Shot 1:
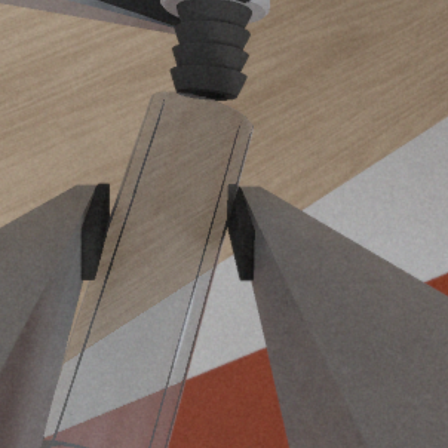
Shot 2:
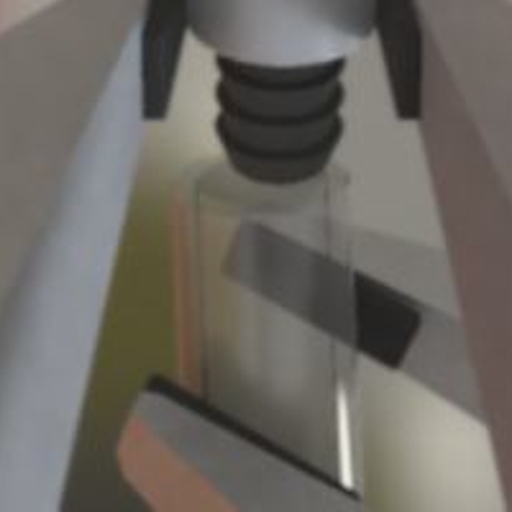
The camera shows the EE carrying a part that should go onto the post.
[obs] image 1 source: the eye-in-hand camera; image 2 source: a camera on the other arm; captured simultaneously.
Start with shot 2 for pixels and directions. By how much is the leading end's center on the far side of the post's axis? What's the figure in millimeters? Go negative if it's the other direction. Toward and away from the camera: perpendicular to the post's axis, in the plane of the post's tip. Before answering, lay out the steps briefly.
Shot 2: leading end at (260, 178), post at (278, 154)
Shot 1: leading end at (201, 112), post at (206, 94)
Let g be the gap along the axis, d the offset away from shot 2's camera, and s the offset to the right in shot 2
s ≈ -1.7 mm
In shot 2 it looks 2.2 mm out along the axis: 0.84 g - 0.55 d = 2.2
In shot 1 it looks -0.5 mm across the axis (right is positive): 0.92 d + 0.39 s = -0.5
Solving: g = 2.7 mm, d = 0.2 mm
Answer: 0.2

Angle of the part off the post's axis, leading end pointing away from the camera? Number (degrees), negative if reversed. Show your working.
Leading end at (260, 178)
20 mm back along its center line: (269, 381)
If it were straight, that would be at (258, 351)
The difference has a component of 35.2 px nearer to the camera
At about 7.59 px/mm, that's 35.2 / 7.59 = 4.6 mm
Its tail end leans asin(4.6 / 20) = 13° that way, so its leading end points further from the camera
Answer: 13

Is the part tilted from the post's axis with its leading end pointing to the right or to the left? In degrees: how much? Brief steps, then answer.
Leading end at (260, 178)
20 mm back along its center line: (269, 381)
If it were straight, that would be at (258, 351)
The difference has a component of 11.5 px to the right
At about 9.99 px/mm, that's 11.5 / 9.99 = 1.2 mm
Its tail end leans asin(1.2 / 20) = 3° that way, so its leading end points to the left
Answer: Left, 3°
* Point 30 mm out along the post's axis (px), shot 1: (188, 292)
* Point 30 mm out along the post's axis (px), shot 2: (274, 413)
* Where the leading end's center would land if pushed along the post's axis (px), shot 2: (261, 153)
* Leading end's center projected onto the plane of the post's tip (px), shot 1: (203, 96)

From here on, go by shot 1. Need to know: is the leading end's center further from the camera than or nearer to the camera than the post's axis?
Further
